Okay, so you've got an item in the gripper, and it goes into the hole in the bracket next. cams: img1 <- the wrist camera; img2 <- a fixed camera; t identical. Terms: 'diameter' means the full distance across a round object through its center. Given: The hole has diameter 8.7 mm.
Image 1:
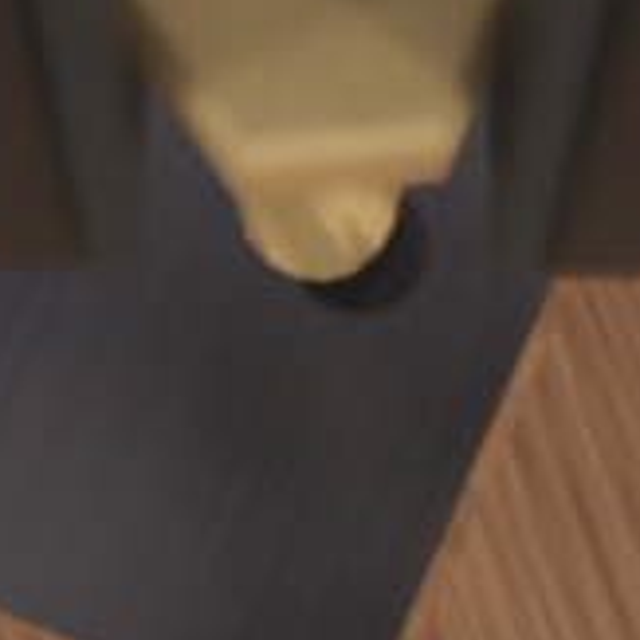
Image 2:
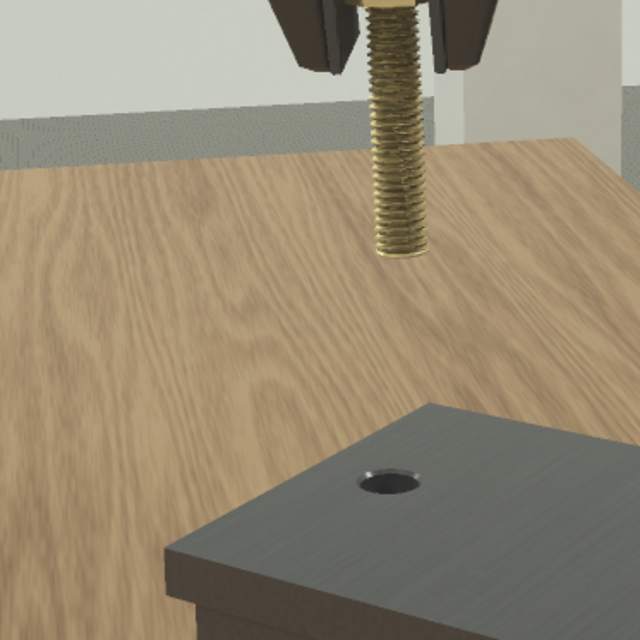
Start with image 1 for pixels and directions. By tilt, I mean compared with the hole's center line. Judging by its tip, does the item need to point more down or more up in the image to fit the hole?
down

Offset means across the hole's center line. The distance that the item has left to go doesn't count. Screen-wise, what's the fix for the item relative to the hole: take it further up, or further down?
Take it further up on the screen.

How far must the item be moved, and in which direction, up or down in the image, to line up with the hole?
4.4 mm up

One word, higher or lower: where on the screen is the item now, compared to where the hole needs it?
lower

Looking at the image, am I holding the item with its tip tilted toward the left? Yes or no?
Yes

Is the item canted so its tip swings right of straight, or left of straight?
Left

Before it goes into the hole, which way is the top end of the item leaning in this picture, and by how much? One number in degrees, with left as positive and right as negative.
-2°

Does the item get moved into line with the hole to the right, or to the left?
right
